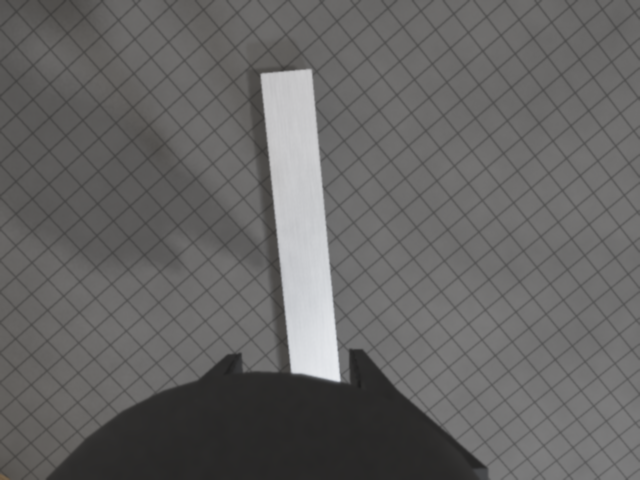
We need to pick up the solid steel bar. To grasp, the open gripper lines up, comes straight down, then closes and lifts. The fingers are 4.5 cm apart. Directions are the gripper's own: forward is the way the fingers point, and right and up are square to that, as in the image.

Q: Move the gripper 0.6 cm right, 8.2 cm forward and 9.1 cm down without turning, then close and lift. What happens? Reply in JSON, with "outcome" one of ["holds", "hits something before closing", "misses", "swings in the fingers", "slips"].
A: {"outcome": "swings in the fingers"}

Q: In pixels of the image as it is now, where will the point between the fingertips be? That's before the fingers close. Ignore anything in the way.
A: (316, 444)

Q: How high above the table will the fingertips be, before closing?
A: 0.4 cm

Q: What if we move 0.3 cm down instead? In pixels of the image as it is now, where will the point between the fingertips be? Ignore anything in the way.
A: (296, 373)

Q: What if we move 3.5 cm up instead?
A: (292, 285)

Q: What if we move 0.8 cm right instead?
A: (313, 365)
